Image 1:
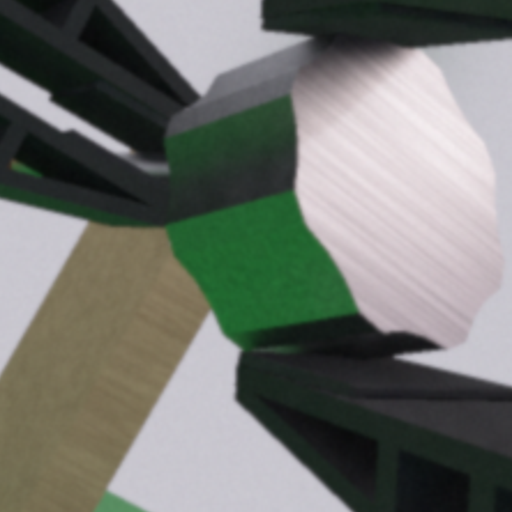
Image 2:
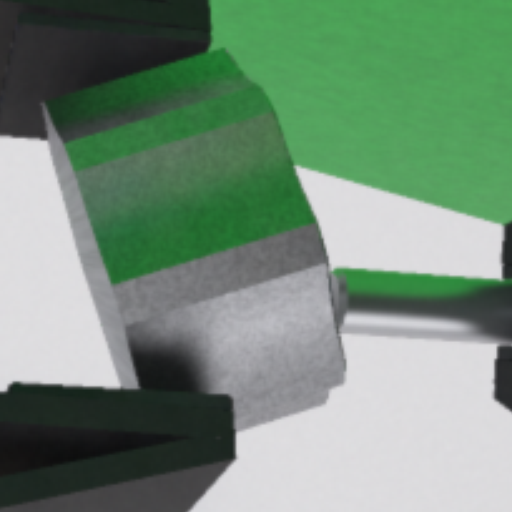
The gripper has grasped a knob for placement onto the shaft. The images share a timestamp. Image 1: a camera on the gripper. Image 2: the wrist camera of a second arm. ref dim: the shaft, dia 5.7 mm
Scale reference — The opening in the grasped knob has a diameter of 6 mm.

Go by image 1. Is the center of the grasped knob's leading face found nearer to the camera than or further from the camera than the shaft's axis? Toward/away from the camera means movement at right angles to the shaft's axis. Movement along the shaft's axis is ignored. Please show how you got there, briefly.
Image 1: leading end at (267, 216), shaft at (279, 183)
Image 2: leading end at (274, 225), shaft at (329, 299)
Let g be the gap along the axis, d the offset away from image 1's camera, and s the offset downward in image 1
s ≈ 3.6 mm
In image 1 it looks -0.9 mm out along the axis: 0.59 g + 0.81 d - 0.02 s = -0.9
In image 2 it looks 4.8 mm out along the axis: 0.94 g + 0.3 d + 0.14 s = 4.8
Solving: g = 6.4 mm, d = -5.7 mm
Answer: nearer

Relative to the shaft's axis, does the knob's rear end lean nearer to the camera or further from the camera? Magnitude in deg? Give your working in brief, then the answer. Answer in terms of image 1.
Leading end at (267, 216)
10 mm back along its center line: (352, 194)
If it were straight, that would be at (333, 224)
The difference has a component of 21.5 px further from the camera
At about 8.98 px/mm, that's 21.5 / 8.98 = 2.4 mm
Its rear end leans asin(2.4 / 10) = 14° that way, so its leading end points nearer to the camera
Answer: 14 deg further
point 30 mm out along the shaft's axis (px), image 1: (503, 197)
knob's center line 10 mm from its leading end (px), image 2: (159, 261)
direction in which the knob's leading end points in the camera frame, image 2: [0.95, -0.29, 0.05]
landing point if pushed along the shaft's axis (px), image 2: (349, 231)
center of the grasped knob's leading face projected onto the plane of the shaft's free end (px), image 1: (230, 212)

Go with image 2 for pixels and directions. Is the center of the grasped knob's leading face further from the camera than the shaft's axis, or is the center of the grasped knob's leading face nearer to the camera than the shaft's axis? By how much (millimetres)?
3.5 mm nearer
